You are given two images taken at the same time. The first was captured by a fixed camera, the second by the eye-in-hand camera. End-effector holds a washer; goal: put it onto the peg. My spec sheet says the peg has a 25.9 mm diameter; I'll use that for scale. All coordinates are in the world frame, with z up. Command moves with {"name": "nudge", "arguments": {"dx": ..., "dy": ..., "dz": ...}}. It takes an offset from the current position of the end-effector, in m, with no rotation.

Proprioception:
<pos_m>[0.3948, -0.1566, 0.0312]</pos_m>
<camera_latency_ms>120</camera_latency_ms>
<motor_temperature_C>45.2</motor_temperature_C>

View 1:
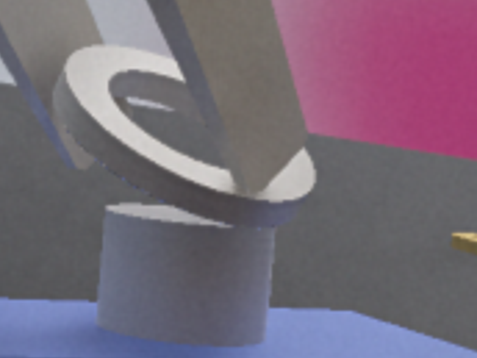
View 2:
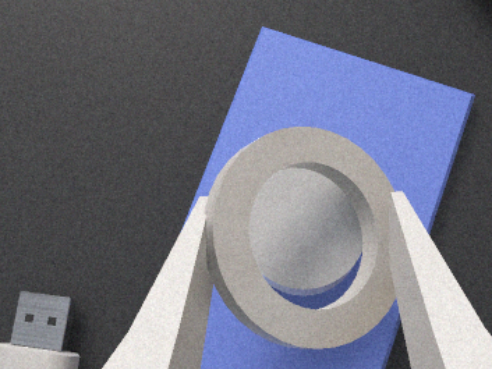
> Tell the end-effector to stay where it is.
{"name": "nudge", "arguments": {"dx": 0.0000, "dy": 0.0000, "dz": 0.0000}}
